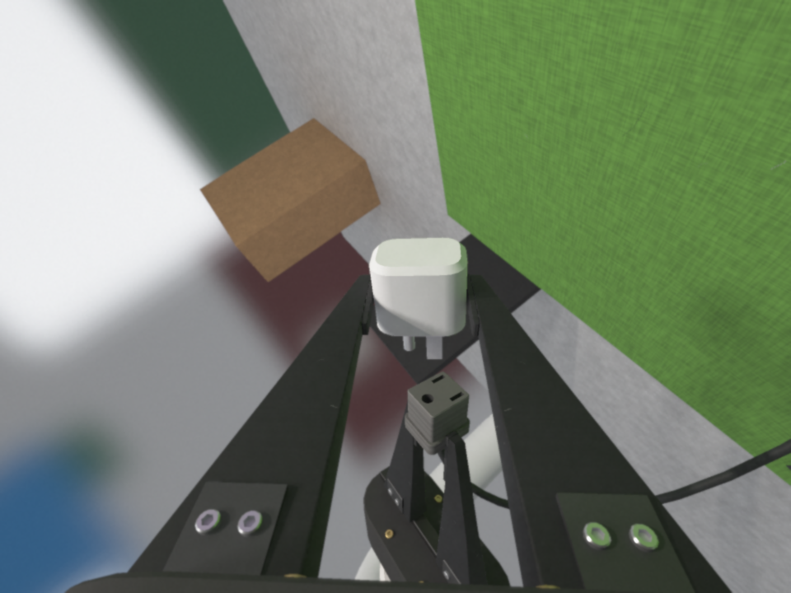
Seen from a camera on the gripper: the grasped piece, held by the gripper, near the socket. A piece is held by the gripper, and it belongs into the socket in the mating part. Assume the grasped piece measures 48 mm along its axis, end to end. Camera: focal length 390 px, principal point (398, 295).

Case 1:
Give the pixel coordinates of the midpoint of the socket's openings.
(438, 392)

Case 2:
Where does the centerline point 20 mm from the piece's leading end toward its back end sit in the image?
(421, 311)

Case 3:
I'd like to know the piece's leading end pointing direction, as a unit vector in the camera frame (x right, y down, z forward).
[0.07, 0.81, 0.58]

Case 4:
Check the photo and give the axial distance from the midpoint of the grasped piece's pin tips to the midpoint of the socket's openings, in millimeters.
17.2

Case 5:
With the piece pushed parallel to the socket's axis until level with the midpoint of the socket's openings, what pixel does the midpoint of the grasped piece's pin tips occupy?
(422, 376)

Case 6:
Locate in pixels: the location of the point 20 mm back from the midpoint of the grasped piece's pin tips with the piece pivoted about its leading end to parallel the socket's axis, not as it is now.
(423, 310)

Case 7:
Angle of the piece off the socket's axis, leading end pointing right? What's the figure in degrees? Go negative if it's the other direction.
+2

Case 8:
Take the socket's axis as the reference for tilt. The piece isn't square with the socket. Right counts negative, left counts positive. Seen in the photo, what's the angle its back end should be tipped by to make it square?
-2°

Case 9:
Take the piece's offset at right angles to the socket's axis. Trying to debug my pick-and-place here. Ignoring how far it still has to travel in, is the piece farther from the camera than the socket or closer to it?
Farther

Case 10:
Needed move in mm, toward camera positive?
9.4 mm

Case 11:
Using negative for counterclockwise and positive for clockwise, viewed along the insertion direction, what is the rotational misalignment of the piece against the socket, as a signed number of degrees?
+39°

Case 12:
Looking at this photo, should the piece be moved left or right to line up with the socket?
It should be moved right.

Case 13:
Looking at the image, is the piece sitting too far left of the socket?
Yes
